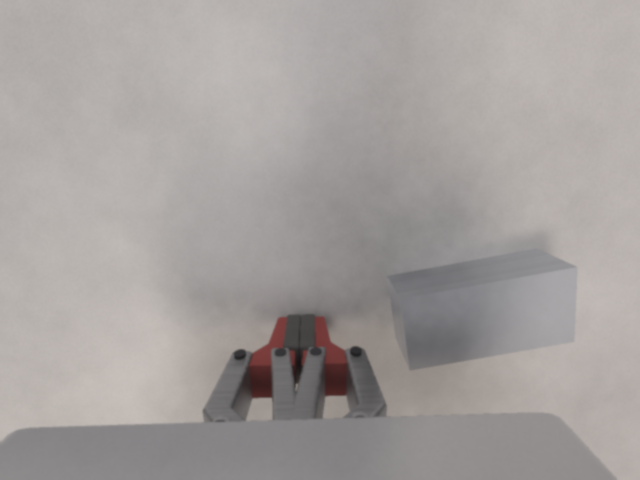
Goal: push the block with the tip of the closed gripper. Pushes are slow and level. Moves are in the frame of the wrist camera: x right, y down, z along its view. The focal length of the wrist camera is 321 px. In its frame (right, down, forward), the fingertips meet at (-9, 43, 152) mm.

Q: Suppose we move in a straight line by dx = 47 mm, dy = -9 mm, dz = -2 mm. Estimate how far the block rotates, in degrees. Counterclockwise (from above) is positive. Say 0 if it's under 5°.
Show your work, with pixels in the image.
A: The push goes from (301, 330) to (401, 311).
In the image, it goes mostly right.
The center of mass is at (475, 307). Projected to the push's height, it's at (467, 299).
The push's line passes through the center of mass.
Pushing right, through the center of mass, slides it with almost no turn.
Answer: 0
